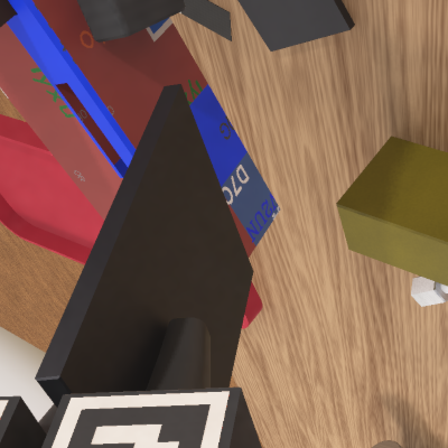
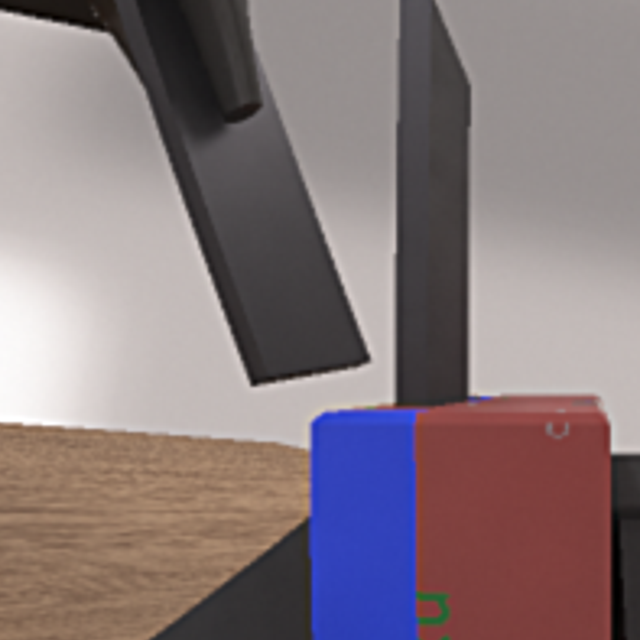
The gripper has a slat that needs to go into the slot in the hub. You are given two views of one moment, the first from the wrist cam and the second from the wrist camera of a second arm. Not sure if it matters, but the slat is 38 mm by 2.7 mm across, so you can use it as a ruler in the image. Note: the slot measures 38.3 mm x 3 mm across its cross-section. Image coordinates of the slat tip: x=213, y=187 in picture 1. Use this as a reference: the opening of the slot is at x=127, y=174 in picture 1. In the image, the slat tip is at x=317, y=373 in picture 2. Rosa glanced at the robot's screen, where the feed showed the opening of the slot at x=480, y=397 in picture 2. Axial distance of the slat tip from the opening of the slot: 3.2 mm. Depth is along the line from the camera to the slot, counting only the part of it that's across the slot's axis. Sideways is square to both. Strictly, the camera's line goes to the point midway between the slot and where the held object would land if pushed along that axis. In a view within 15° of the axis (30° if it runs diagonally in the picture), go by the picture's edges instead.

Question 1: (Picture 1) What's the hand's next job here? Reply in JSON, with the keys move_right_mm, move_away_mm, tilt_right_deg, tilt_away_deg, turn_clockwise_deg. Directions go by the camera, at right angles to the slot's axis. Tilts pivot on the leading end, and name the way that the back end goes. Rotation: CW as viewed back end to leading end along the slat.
{"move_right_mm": -12.5, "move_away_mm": 18.3, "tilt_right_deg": -11, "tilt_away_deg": 19, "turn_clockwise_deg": -11}
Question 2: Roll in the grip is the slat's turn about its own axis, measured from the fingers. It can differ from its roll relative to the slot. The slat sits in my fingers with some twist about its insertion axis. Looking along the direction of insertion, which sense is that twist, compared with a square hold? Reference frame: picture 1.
Counterclockwise
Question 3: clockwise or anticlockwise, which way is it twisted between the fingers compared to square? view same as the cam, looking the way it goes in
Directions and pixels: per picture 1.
anticlockwise
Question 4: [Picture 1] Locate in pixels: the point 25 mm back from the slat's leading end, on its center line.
x=183, y=288
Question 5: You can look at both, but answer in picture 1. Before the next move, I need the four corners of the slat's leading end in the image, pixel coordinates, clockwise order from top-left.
x=164, y=85, x=181, y=83, x=253, y=270, x=239, y=272
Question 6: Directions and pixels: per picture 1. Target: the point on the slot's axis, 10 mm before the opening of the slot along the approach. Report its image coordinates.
x=96, y=211
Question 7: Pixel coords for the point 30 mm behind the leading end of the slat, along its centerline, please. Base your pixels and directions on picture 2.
x=241, y=168
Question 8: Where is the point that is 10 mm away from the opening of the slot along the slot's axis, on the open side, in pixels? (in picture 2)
x=480, y=321
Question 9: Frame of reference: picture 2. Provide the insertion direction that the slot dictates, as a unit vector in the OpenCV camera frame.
[0.00, 1.00, 0.02]
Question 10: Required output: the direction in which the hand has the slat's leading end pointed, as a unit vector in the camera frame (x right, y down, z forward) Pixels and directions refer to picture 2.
[0.36, 0.93, 0.01]
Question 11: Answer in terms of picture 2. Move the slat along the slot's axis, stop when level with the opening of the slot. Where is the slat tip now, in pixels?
x=317, y=397
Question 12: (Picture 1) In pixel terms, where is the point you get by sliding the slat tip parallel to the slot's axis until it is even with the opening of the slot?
x=222, y=175
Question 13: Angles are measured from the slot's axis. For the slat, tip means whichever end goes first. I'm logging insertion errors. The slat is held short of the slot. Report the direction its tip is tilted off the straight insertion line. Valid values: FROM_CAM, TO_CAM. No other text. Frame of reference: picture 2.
TO_CAM
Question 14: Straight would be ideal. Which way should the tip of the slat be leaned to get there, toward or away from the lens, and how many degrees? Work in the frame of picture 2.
Away from the lens, 3°
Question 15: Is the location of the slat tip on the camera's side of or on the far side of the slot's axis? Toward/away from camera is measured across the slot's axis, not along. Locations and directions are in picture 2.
Far side
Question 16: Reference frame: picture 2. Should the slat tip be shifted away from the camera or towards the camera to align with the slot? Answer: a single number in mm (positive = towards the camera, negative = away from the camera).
5
